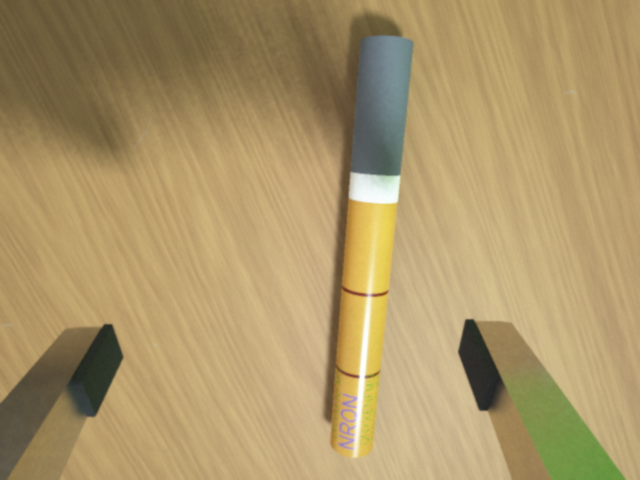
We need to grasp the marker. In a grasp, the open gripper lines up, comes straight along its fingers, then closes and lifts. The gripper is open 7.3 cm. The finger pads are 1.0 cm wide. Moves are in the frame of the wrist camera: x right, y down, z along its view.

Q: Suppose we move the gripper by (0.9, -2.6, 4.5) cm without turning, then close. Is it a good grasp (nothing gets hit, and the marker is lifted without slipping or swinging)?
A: No.

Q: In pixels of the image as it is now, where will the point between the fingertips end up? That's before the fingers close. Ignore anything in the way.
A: (330, 224)
